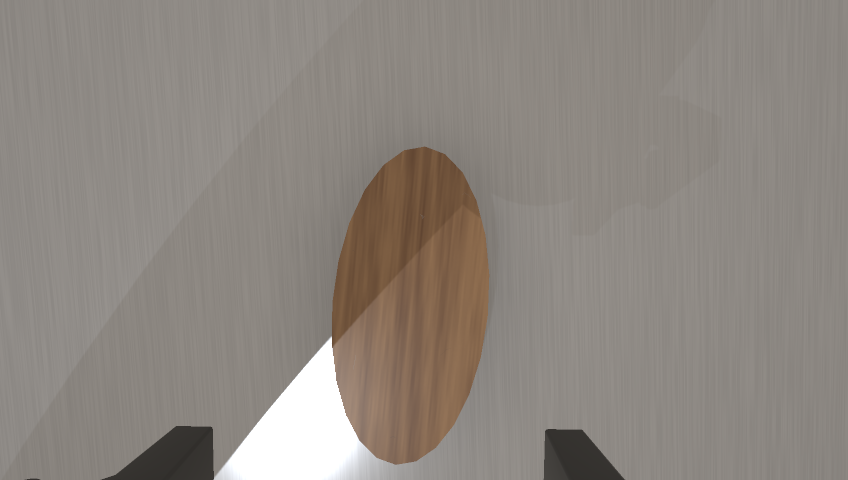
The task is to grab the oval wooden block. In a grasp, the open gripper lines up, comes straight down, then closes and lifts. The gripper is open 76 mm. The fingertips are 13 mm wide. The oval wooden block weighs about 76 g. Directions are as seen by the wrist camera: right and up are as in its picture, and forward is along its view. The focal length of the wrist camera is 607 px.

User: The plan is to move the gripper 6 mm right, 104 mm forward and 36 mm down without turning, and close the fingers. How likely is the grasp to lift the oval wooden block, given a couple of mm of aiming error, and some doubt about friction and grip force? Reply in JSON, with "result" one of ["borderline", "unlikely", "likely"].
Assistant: {"result": "unlikely"}

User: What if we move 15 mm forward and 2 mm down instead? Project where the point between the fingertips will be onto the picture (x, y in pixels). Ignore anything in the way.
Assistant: (383, 441)

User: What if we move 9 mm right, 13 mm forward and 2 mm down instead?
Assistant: (417, 443)

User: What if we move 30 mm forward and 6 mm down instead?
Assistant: (386, 437)

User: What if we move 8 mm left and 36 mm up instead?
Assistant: (344, 299)

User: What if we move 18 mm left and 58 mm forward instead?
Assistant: (337, 391)

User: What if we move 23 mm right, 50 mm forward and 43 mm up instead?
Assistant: (463, 259)
